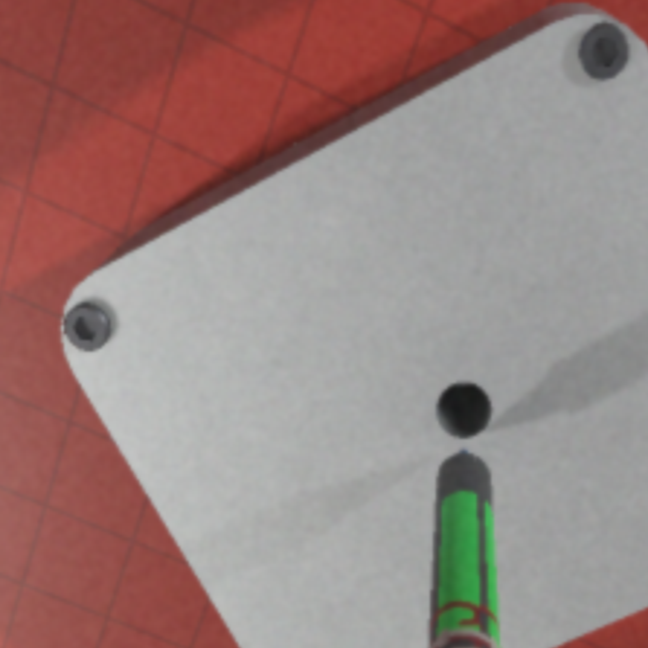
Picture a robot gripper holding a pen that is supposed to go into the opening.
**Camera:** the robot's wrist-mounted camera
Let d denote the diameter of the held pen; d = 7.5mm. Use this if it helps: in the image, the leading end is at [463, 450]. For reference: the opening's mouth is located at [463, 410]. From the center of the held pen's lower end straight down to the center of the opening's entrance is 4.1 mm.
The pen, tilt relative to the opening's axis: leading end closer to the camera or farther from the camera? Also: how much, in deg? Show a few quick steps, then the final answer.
Leading end at [463, 450]
50 mm back along its center line: [464, 578]
If it were straight, that would be at [463, 583]
The difference has a component of 4.9 px closer to the camera
At about 8.26 px/mm, that's 4.9 / 8.26 = 0.6 mm
Its tail end leans asin(0.6 / 50) = 1° that way, so its leading end points farther from the camera
So: Farther, 1 degree

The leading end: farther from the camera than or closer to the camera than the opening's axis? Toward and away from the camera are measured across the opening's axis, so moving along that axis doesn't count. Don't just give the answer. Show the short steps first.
Leading end at [463, 450], opening at [463, 410]
Gap along the axis ≈ 4.1 mm
Pushed straight in, it lands at [463, 442]
Its miss has a component of 32.0 px farther from the camera
Scale that way ≈ 6.95 px/mm
Offset = 32.0 / 6.95 = 4.6 mm
So: Farther
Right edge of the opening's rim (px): [491, 410]
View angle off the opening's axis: 16 degrees
